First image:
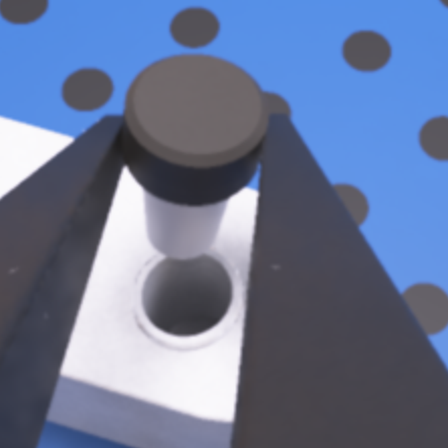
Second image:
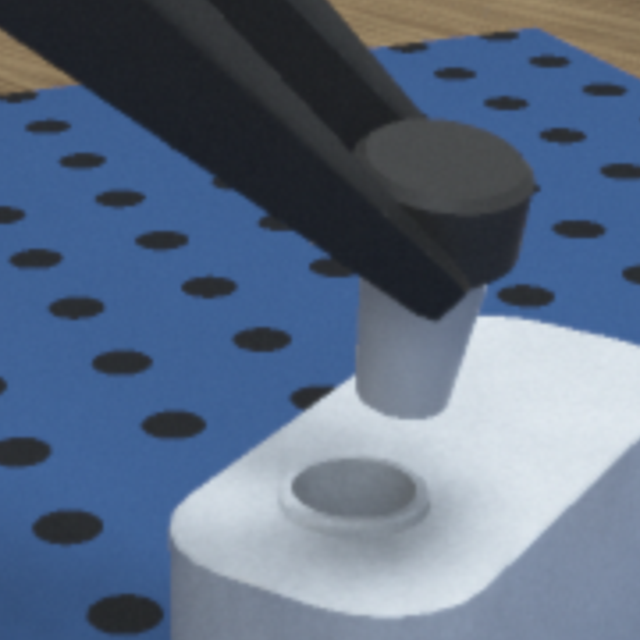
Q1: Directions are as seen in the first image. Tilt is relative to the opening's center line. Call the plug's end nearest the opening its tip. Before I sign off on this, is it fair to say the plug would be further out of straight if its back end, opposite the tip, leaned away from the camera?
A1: Yes
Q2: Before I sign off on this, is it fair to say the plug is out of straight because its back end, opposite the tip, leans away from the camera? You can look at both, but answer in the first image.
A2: Yes
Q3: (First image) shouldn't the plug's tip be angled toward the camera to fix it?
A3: no
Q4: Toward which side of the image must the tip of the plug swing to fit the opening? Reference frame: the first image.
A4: Right
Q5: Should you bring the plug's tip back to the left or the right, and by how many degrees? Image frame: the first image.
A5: The right, 10°
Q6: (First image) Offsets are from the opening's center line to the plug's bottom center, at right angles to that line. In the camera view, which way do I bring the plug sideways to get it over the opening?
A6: To the left
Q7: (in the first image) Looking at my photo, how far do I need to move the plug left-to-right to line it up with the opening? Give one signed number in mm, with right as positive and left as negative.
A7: -1.1 mm
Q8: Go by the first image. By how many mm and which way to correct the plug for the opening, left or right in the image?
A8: 1.1 mm left
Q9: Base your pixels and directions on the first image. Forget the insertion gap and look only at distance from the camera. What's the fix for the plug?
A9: Move it toward the camera.
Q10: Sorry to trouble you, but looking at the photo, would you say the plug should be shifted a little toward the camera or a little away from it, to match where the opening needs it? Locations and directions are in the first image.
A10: toward
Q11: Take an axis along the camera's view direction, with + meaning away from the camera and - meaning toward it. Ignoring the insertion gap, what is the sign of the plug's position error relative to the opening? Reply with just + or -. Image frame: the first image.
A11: +
